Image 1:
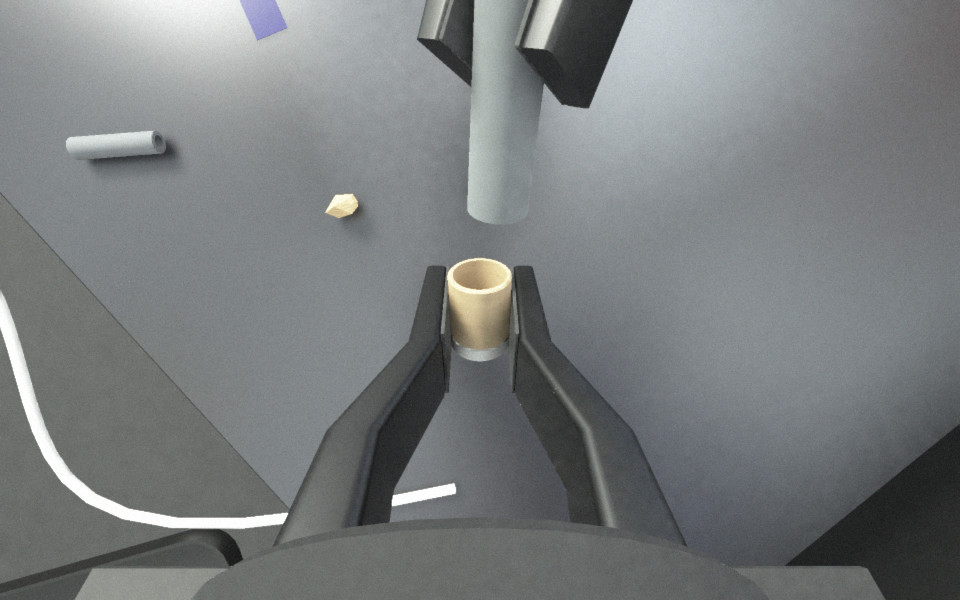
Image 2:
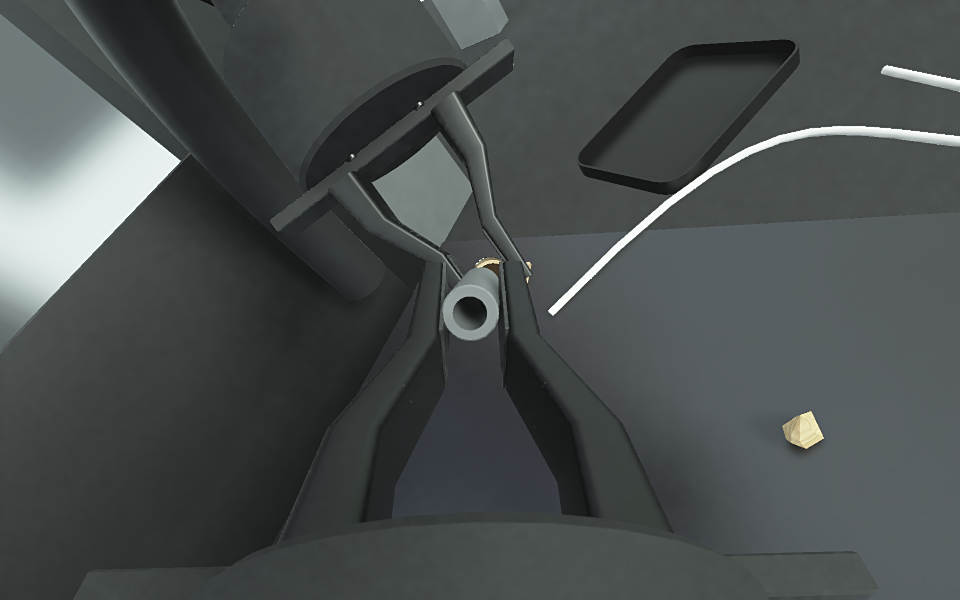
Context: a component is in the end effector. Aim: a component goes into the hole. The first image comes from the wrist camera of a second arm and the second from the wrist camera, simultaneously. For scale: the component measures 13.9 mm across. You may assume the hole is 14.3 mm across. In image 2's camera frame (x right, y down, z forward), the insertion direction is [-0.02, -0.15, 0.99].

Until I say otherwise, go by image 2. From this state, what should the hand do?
Swing the component's back end 4° right, pivoting on its tip. Shift the component 5.3 mm right. Then guide it straight in.
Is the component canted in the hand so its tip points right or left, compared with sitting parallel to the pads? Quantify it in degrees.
4° right
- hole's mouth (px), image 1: (479, 274)
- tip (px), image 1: (497, 209)
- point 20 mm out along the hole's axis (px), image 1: (479, 202)
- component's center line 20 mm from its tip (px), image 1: (504, 120)
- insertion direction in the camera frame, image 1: [0.01, 0.81, 0.59]
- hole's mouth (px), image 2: (492, 281)
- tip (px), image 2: (480, 286)
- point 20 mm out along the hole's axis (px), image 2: (495, 287)
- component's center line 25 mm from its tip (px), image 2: (476, 296)
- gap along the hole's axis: 19.7 mm
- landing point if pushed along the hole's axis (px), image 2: (479, 280)
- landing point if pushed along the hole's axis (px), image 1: (496, 281)
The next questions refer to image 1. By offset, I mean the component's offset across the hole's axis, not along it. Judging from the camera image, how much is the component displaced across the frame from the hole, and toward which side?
4.3 mm toward the right
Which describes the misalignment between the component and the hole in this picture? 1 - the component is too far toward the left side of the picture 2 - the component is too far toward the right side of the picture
2
